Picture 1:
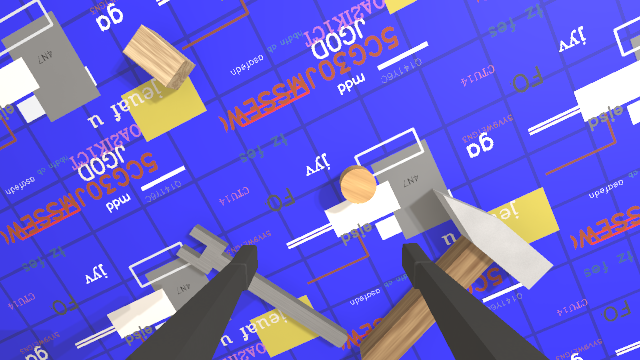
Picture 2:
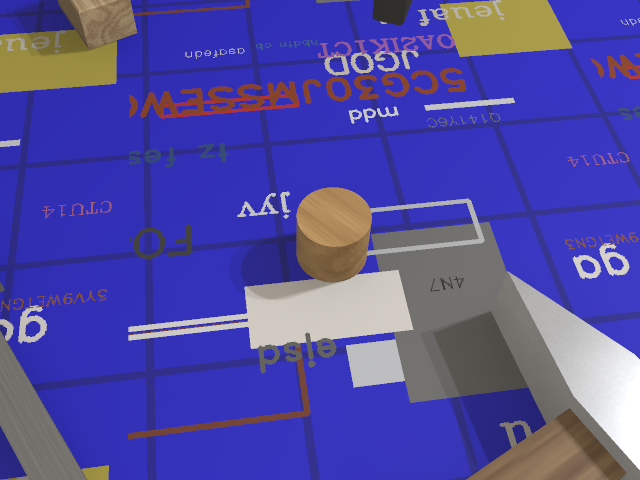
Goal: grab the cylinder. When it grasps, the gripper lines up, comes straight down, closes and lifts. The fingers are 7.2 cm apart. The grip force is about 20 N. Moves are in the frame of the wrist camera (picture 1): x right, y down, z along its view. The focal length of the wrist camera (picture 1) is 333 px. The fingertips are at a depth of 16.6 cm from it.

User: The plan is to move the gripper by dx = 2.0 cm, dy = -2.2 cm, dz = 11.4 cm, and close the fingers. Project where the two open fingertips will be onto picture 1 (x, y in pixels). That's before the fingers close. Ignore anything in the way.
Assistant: [306, 199] and [391, 197]

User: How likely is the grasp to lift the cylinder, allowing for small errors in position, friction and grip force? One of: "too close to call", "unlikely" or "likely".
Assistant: too close to call

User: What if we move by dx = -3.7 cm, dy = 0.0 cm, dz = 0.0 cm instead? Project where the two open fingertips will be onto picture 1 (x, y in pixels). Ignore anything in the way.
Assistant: [183, 256] and [326, 255]

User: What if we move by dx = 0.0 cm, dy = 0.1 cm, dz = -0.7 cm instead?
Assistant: [255, 261] and [405, 259]

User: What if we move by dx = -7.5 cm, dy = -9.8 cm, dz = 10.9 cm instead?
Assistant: [191, 107] and [278, 106]

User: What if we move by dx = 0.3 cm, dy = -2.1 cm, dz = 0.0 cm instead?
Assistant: [262, 214] and [407, 212]

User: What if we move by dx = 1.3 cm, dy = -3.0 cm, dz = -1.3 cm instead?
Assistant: [279, 198] and [436, 196]

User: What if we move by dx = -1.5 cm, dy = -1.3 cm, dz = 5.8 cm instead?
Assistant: [252, 217] and [358, 215]

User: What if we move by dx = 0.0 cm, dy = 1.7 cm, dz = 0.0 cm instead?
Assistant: [257, 291] and [401, 289]

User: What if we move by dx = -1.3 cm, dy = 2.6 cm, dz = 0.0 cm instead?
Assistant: [232, 307] and [376, 306]
